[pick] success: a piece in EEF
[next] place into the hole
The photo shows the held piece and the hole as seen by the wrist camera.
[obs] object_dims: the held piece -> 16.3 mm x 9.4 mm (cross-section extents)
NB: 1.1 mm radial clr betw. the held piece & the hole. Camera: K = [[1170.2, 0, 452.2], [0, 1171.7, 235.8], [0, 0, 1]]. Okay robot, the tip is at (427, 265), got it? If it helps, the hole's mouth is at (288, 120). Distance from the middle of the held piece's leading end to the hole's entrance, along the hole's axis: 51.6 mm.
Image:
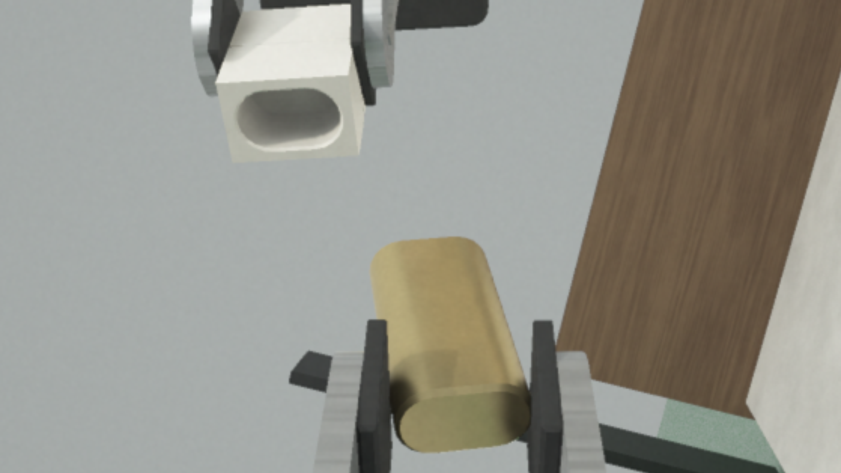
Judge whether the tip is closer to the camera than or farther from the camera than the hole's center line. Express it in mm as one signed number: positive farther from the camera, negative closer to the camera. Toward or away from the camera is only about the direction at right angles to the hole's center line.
-10.5
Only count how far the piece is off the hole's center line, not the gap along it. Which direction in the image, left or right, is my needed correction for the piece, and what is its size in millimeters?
Left, 24.6 mm
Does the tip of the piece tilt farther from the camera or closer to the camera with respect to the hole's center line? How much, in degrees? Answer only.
Farther, 6°
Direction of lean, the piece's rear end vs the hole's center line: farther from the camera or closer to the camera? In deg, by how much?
Closer, 6°
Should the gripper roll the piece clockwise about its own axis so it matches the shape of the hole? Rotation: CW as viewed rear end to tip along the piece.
No
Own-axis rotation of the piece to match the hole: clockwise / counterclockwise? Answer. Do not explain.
Counterclockwise
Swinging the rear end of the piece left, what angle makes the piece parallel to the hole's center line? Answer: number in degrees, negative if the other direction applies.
8
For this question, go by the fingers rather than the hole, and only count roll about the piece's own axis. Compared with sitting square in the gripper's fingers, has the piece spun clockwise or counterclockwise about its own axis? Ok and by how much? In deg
0°
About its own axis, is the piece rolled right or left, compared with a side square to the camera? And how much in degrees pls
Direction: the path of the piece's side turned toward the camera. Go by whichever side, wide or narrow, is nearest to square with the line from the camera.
Right, 10°
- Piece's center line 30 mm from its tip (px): (460, 399)
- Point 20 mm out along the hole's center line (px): (273, 180)
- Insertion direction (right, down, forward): [0.01, -0.57, 0.82]
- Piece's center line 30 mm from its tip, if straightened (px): (421, 416)
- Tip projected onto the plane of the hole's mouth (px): (435, 89)
